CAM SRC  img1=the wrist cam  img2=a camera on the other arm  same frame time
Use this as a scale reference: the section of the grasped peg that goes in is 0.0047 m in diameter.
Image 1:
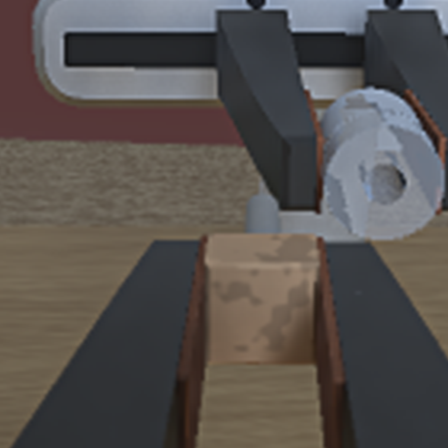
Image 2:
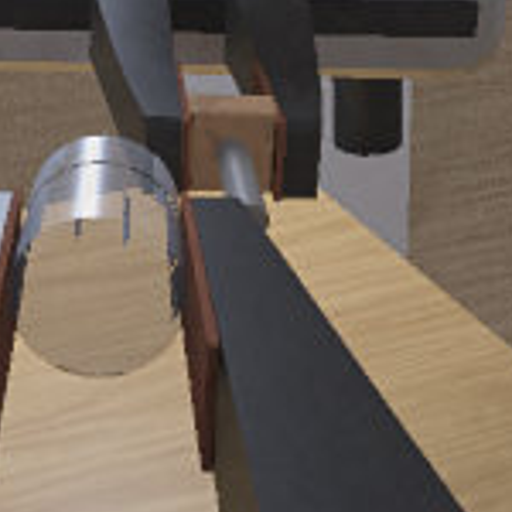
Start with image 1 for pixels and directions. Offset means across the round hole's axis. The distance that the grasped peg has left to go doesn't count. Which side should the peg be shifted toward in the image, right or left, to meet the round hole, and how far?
Right, 18 mm
